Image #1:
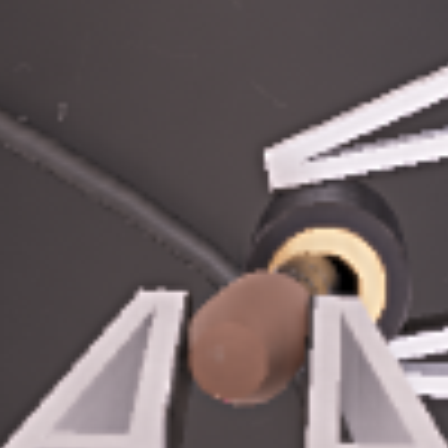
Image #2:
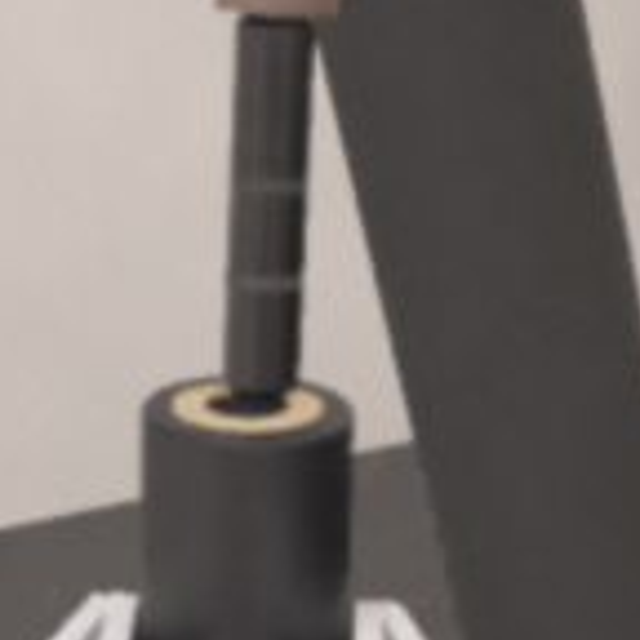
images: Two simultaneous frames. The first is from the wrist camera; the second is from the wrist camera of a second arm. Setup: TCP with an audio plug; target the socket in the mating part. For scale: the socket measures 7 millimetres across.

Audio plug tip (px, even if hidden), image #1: (308, 282)
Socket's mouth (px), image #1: (325, 287)
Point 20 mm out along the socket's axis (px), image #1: (324, 315)
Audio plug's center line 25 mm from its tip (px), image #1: (273, 317)
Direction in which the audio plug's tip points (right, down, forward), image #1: [0.13, -0.13, 0.98]
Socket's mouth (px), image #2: (247, 405)
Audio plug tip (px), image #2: (260, 395)
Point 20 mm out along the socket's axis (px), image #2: (251, 156)
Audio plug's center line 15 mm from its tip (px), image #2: (267, 207)
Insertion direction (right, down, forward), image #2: [-0.03, 0.92, 0.39]
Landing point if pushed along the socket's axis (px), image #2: (259, 399)
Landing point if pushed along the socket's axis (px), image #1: (308, 281)

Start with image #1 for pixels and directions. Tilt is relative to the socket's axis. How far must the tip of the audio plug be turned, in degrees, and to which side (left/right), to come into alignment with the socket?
6 degrees, left
